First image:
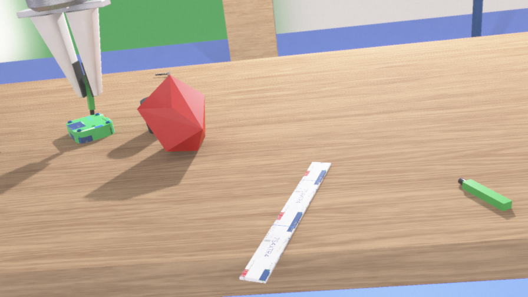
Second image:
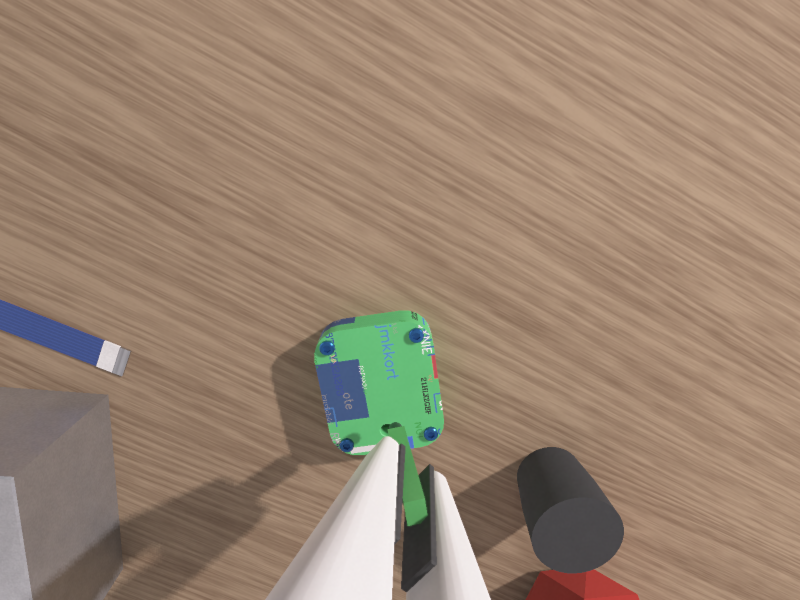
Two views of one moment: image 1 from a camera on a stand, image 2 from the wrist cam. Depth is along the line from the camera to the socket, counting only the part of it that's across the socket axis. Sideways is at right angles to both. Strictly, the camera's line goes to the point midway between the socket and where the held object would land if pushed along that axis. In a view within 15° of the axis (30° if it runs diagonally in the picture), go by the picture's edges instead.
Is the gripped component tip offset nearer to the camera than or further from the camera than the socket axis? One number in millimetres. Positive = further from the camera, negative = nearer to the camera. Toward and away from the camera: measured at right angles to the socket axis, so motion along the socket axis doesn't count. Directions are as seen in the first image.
7.5

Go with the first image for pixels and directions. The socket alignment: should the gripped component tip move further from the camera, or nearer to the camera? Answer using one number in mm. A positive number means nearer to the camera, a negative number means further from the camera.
7.5

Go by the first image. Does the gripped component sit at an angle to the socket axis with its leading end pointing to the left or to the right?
Left

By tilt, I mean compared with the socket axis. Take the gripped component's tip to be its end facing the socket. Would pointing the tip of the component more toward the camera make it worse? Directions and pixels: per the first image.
Yes

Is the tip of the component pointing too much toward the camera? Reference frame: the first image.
Yes
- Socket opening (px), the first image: (93, 126)
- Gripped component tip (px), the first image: (92, 114)
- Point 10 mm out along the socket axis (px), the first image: (90, 117)
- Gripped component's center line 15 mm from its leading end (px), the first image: (90, 101)
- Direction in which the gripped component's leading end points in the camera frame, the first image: [0.01, 0.95, 0.33]
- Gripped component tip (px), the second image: (395, 428)
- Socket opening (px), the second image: (387, 430)
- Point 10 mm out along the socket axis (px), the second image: (386, 445)
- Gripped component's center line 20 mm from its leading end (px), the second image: (403, 460)
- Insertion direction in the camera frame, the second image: [-0.01, -0.29, 0.96]
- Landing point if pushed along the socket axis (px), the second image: (395, 412)
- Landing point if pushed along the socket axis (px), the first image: (94, 123)
